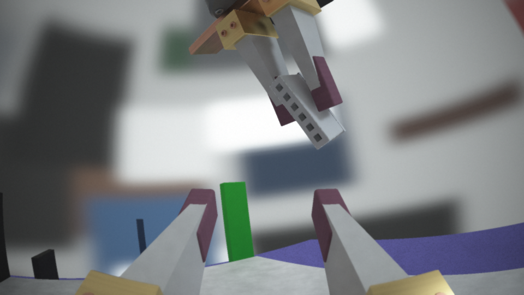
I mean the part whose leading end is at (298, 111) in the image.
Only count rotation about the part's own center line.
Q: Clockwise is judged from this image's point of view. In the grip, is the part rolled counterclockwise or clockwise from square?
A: counterclockwise
